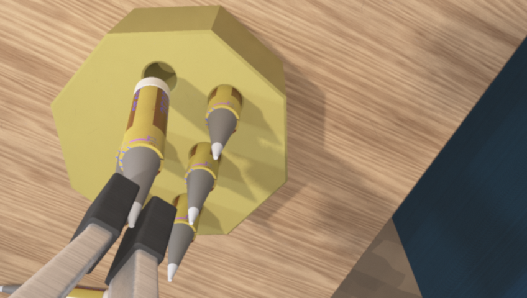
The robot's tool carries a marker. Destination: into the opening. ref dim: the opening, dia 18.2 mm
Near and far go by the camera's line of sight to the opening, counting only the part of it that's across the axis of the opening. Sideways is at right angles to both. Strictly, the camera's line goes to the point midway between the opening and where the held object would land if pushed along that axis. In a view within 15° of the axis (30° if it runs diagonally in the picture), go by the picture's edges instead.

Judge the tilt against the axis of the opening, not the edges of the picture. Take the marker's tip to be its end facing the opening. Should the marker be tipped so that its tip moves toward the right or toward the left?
Its tip should move toward the right.
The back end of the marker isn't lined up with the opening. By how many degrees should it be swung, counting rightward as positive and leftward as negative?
-8.3°
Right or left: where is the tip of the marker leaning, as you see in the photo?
left
